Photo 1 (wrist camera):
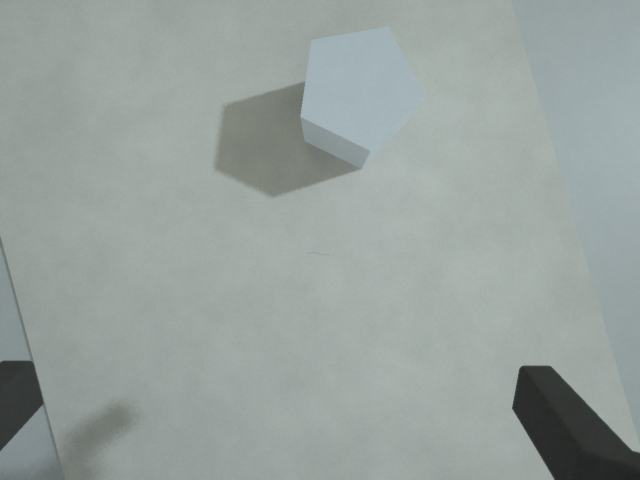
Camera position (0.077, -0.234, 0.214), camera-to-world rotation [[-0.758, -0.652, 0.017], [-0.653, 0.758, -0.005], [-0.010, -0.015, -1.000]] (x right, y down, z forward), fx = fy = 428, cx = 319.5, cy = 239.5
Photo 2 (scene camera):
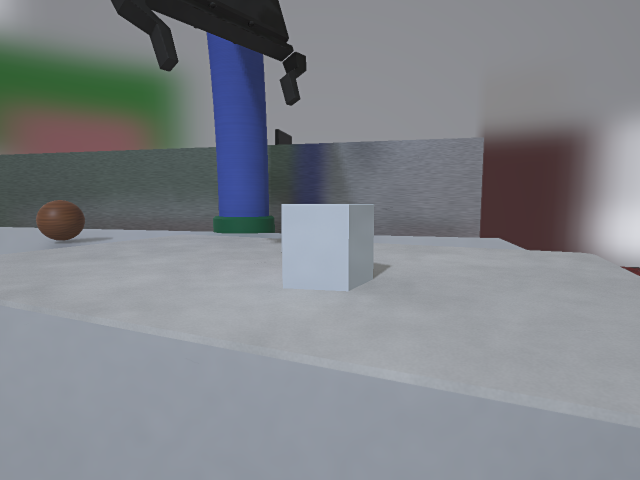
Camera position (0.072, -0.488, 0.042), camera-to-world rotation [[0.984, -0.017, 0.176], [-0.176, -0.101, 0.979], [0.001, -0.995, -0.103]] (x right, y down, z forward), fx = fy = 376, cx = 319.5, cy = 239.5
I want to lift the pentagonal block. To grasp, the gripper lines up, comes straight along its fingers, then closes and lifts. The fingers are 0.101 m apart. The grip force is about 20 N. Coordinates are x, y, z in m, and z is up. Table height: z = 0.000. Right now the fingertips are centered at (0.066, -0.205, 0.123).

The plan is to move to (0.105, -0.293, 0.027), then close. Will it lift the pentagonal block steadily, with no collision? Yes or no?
Yes
